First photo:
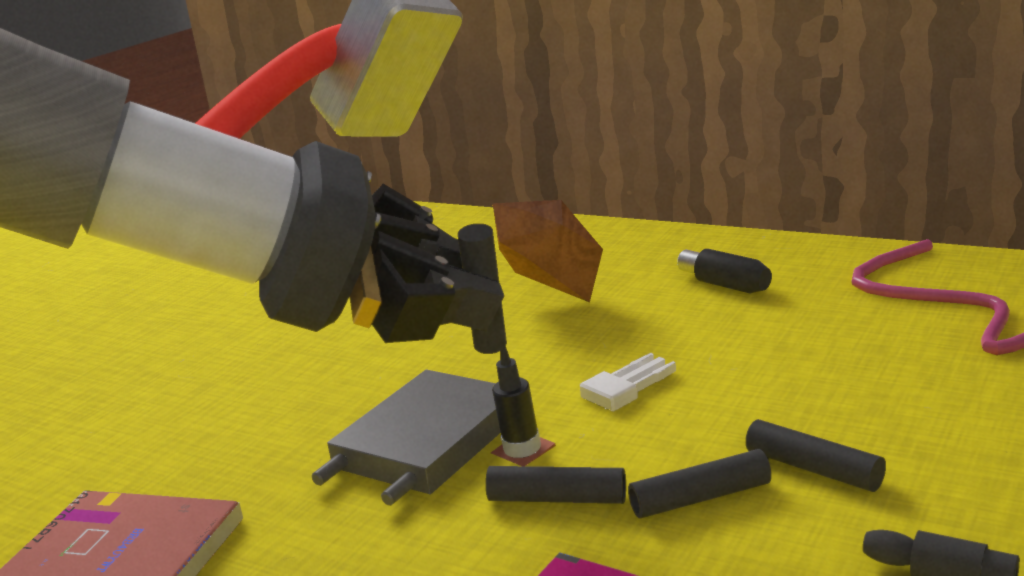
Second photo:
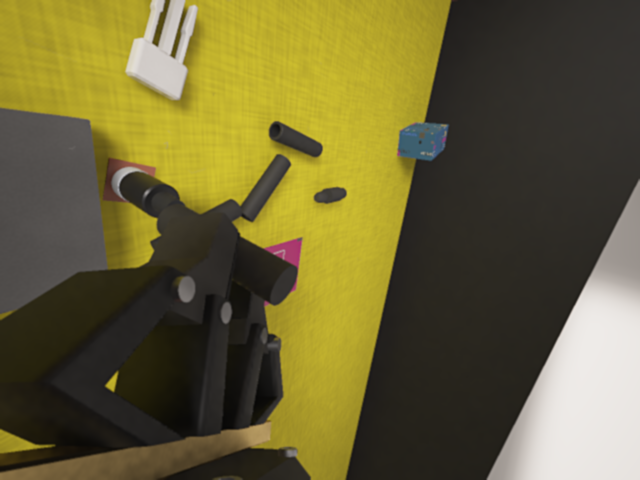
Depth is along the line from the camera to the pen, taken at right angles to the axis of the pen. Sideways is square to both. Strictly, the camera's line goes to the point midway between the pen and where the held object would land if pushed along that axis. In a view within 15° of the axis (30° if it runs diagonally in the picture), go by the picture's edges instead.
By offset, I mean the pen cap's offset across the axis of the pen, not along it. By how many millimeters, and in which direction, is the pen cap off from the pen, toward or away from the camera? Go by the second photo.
3.3 mm toward the camera

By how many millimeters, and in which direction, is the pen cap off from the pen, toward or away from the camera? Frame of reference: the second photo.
3.3 mm toward the camera

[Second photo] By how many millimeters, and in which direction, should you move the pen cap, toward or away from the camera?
3.3 mm away from the camera

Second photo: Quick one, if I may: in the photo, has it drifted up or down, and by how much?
Down, 3.7 mm

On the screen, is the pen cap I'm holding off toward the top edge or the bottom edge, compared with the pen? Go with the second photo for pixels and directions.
bottom

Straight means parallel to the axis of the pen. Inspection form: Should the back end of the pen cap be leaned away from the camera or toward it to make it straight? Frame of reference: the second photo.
The back end should be leaned 8° toward the camera.

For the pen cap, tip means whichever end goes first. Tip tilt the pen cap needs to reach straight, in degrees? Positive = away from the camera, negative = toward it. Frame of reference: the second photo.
+8°
